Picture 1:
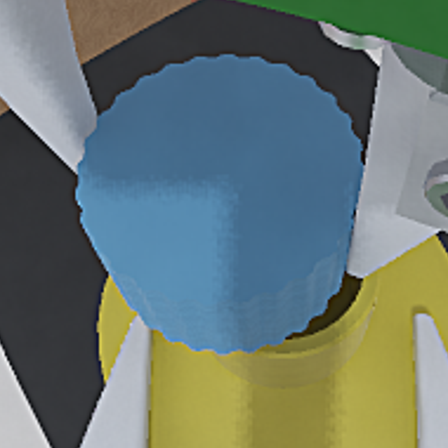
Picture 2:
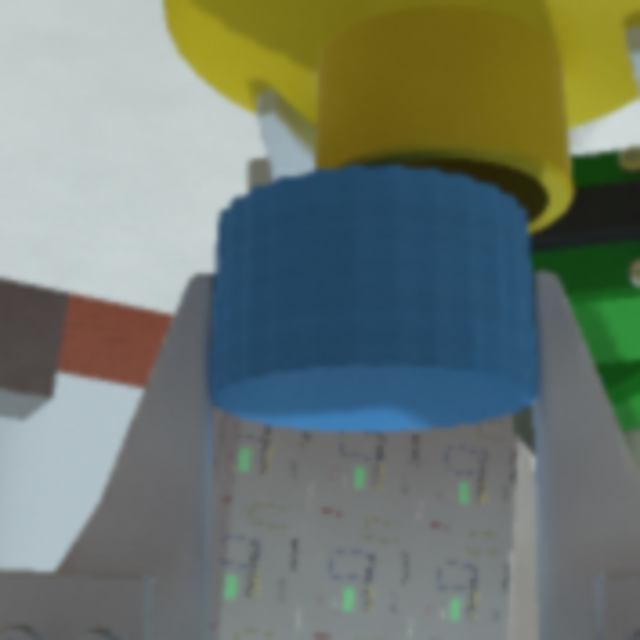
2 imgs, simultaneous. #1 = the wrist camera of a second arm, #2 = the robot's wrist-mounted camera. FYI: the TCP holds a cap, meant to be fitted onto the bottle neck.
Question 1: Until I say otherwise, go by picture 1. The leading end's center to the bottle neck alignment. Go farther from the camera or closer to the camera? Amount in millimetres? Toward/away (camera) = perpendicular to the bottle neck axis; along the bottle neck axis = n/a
3.1 mm closer
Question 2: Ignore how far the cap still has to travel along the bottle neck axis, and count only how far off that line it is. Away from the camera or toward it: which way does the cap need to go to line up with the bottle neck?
toward
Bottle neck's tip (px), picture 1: (282, 261)
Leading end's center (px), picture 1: (229, 237)
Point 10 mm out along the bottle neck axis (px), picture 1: (282, 230)
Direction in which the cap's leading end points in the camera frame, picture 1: [0.00, 0.30, 0.95]
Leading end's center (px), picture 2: (372, 228)
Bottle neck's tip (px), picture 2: (443, 204)
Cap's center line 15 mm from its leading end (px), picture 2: (373, 356)
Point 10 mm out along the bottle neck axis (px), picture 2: (445, 286)
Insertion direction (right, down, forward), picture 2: [-0.01, -0.95, 0.30]
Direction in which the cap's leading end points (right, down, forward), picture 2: [-0.01, -0.96, 0.28]
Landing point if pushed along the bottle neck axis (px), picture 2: (372, 205)
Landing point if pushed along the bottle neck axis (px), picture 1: (230, 246)
